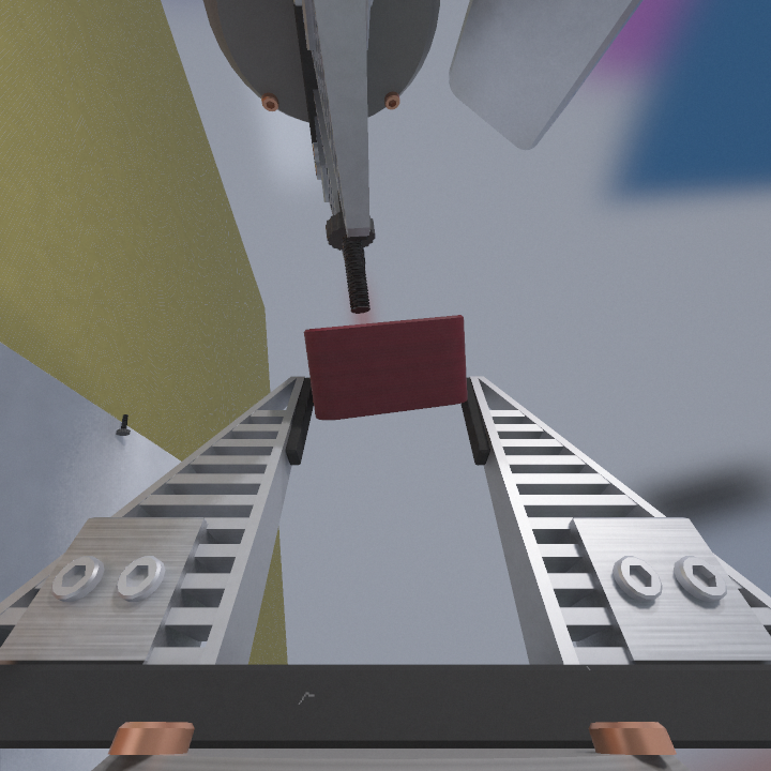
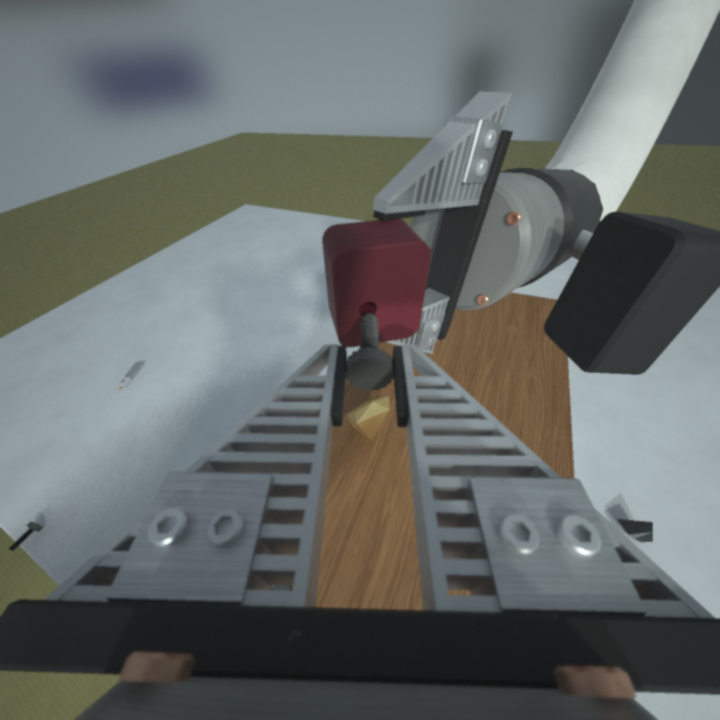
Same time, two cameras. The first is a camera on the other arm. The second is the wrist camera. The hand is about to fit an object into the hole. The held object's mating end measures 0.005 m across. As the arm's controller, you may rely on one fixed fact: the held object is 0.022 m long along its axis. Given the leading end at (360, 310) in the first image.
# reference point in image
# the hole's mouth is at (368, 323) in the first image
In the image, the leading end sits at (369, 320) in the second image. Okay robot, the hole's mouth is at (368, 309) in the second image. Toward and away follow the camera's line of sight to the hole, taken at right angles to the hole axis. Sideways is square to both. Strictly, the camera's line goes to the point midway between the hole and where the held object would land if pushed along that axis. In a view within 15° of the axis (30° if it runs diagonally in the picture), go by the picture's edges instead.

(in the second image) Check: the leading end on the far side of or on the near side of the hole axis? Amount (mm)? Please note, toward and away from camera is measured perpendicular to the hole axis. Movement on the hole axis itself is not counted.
Far side, 1 mm
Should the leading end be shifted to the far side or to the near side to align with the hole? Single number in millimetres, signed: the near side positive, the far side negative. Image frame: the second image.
1
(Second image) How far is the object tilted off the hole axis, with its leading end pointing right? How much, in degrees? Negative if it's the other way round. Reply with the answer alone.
14
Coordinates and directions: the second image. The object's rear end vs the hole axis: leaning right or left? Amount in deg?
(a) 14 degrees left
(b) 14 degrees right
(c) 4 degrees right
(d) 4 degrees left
a
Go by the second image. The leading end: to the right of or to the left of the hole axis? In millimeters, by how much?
Left, 1 mm
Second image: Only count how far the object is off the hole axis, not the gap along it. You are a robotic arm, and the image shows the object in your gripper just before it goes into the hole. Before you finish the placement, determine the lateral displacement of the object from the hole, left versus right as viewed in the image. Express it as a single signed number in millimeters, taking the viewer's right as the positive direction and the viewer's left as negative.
-1 mm
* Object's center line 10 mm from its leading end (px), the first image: (355, 271)
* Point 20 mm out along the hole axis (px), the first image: (359, 236)
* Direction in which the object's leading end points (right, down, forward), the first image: [0.13, 0.99, -0.07]
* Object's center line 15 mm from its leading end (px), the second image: (369, 355)
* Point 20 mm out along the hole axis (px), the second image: (388, 354)
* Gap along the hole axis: 3 mm
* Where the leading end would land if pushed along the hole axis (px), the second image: (366, 314)
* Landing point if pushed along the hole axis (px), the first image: (362, 324)
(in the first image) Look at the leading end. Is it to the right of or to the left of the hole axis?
Left
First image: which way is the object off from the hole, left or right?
left
